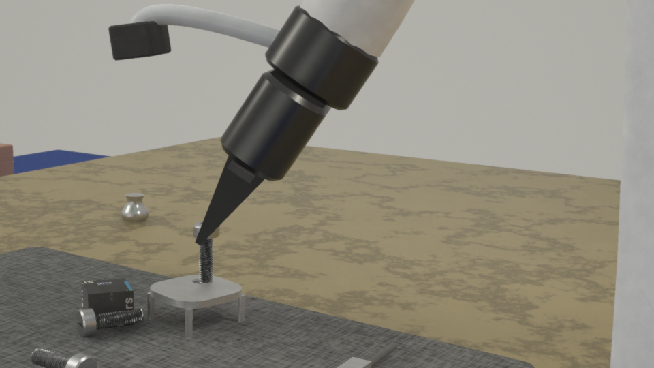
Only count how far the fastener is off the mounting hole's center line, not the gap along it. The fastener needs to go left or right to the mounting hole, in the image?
Left
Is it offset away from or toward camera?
Toward
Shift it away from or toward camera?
Away
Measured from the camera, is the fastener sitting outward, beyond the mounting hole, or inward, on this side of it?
Inward
